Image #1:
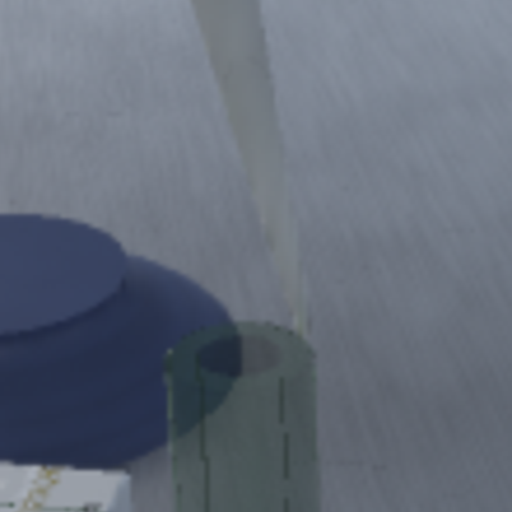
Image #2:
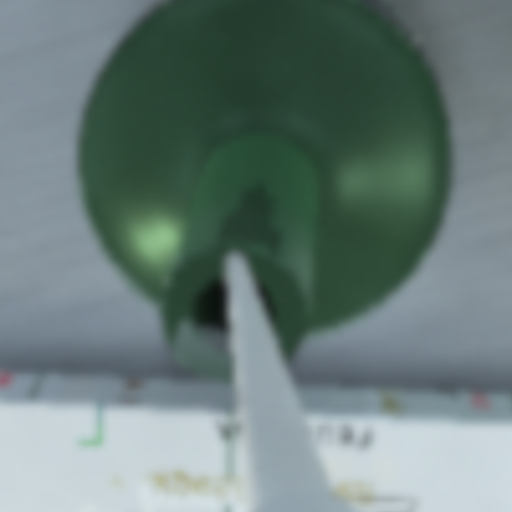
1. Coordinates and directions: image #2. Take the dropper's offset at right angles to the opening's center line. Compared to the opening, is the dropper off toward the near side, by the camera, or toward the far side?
Toward the near side, 6.5 mm.

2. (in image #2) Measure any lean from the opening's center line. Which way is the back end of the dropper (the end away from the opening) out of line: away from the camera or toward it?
Away from the camera

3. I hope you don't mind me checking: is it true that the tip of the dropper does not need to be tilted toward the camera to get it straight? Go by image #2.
Yes

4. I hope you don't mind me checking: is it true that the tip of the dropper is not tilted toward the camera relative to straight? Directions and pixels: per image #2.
No

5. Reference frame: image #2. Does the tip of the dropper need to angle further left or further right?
Further right
